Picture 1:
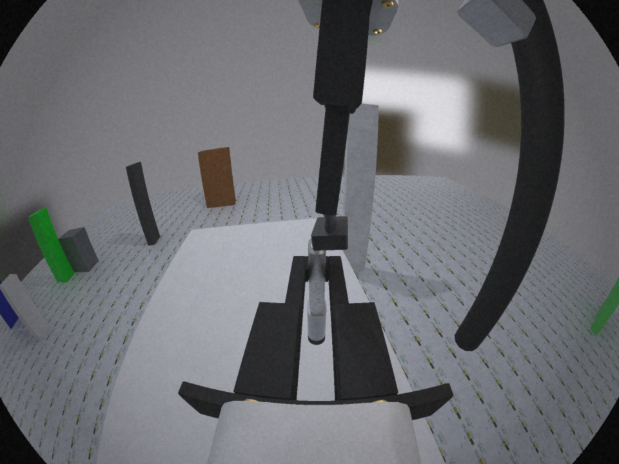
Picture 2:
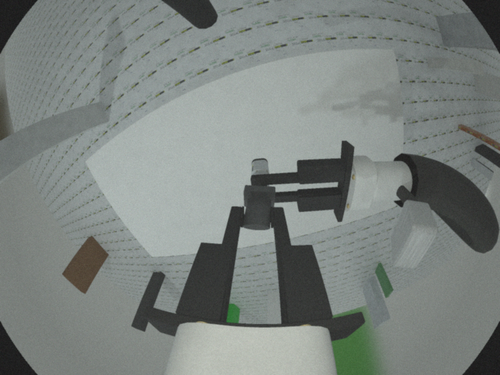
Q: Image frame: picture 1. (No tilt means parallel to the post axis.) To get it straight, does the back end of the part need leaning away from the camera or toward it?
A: Toward the camera
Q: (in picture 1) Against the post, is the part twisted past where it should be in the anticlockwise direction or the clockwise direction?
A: clockwise
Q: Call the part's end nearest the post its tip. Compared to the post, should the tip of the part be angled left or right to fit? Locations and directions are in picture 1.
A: Left.
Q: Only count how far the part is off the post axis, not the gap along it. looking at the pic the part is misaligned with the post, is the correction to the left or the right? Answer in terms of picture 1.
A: to the left
